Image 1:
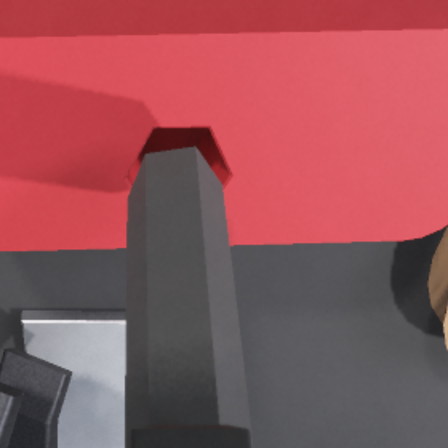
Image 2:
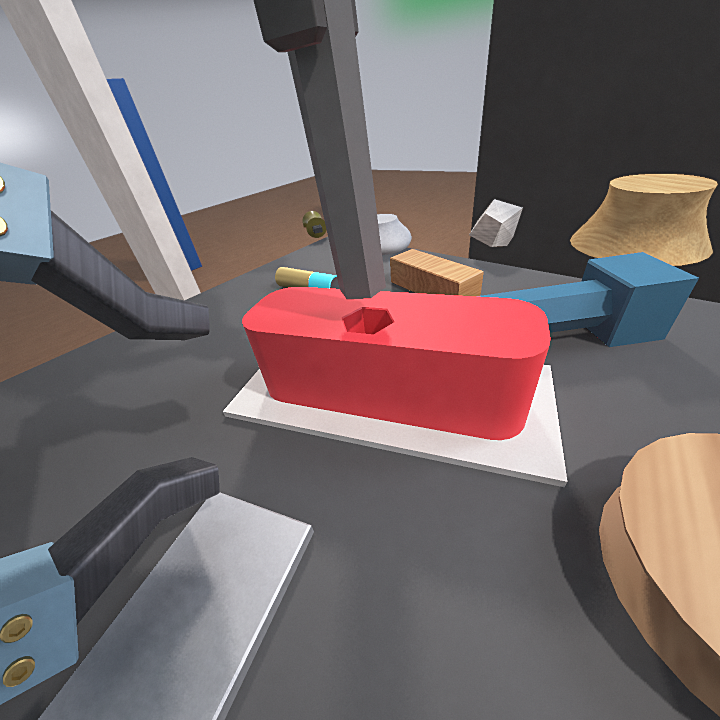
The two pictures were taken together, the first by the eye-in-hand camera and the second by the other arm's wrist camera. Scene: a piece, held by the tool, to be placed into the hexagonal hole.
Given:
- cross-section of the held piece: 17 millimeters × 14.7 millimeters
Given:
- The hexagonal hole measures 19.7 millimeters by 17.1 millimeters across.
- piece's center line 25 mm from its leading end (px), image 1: (179, 285)
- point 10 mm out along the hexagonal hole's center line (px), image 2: (364, 295)
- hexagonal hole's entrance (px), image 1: (178, 177)

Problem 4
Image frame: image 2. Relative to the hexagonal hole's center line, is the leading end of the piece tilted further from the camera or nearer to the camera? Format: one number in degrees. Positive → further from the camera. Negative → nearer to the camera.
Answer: 1

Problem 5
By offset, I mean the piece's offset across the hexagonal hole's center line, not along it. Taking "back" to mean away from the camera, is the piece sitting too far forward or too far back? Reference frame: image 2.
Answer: too far back

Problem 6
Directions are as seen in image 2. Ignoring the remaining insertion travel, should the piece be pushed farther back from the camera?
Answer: No.
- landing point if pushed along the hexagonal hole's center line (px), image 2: (365, 314)
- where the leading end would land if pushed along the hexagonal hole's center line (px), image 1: (169, 160)
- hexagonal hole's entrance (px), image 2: (367, 319)

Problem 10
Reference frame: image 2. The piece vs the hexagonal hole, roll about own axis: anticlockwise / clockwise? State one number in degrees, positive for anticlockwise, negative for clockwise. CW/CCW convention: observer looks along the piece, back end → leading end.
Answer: 8
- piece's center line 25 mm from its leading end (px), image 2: (350, 215)
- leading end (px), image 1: (174, 192)
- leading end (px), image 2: (362, 288)
